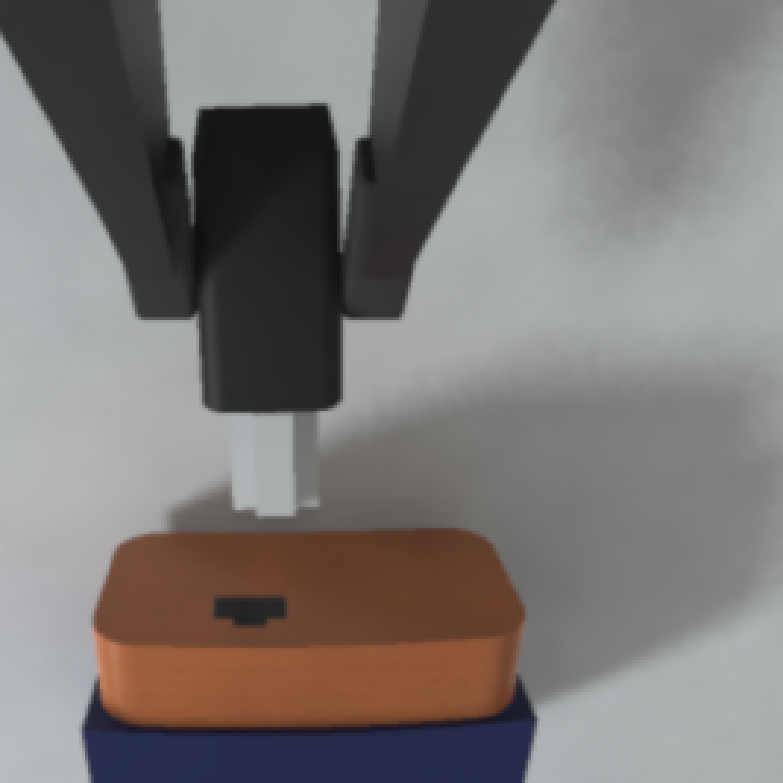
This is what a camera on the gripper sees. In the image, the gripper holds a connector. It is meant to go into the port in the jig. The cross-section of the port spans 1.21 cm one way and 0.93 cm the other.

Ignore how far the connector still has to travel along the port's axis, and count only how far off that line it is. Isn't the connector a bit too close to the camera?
Yes

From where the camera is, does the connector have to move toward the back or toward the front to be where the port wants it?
back

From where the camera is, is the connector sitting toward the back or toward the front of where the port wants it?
front

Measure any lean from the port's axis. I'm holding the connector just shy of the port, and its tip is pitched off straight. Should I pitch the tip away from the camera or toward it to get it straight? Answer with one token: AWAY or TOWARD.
TOWARD

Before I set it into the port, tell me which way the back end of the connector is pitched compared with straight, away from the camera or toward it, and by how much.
Toward the camera by 2°

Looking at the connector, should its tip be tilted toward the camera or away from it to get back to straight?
toward

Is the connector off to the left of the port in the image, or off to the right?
It's off to the right.

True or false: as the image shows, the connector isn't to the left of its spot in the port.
True

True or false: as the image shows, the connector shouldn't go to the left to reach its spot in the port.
False
